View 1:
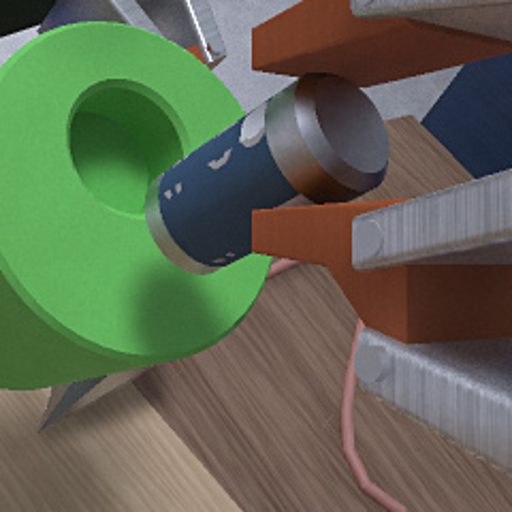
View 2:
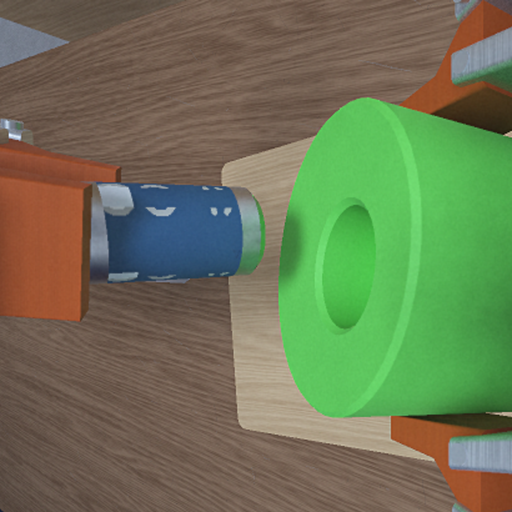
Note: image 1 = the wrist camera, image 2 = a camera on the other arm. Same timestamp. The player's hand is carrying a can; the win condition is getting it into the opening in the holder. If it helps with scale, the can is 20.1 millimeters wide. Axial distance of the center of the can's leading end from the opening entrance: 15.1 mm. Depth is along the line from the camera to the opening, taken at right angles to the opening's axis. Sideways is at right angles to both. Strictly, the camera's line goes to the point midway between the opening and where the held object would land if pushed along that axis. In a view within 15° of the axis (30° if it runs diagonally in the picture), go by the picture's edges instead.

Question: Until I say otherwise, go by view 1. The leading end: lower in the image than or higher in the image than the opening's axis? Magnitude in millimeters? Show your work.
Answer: Leading end at (182, 226), opening at (132, 148)
Gap along the axis ≈ 15.1 mm
Pushed straight in, it lands at (140, 245)
Its miss has a component of 89.4 px down in the image
Scale that way ≈ 5.06 px/mm
Offset = 89.4 / 5.06 = 17.7 mm
=> Lower, 17.7 mm

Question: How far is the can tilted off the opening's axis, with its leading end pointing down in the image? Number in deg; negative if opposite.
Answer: +5

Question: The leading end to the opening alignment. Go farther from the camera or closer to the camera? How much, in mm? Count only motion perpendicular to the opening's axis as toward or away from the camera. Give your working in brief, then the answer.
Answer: View 1: leading end at (182, 226), opening at (132, 148)
View 2: leading end at (251, 231), opening at (341, 267)
Let g be the gap along the axis, d the offset away from view 1's camera, and s the offset downward in view 1
s ≈ 17.7 mm
In view 1 it looks 0.3 mm out along the axis: 0.59 g + 0.8 d - 0.07 s = 0.3
In view 2 it looks 21.9 mm out along the axis: 0.9 g - 0.08 d + 0.42 s = 21.9
Solving: g = 15.2 mm, d = -9.3 mm
=> Farther, 9.3 mm

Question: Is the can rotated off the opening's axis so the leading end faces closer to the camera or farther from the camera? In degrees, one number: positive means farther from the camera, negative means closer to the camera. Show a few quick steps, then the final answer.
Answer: If it were straight, the can would be seen about 37° from end-on
It's seen about 46° from end-on
Its tail end leans 46 - 37 = 9° farther from the camera, so its leading end points closer to the camera
=> -9
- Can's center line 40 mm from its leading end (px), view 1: (348, 126)
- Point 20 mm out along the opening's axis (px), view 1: (187, 113)
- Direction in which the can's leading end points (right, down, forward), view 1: [-0.59, 0.36, 0.72]
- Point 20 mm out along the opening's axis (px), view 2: (251, 257)
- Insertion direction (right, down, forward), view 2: [0.90, 0.03, 0.44]
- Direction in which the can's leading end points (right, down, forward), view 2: [0.85, -0.12, 0.51]
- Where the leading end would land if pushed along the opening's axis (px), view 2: (311, 239)
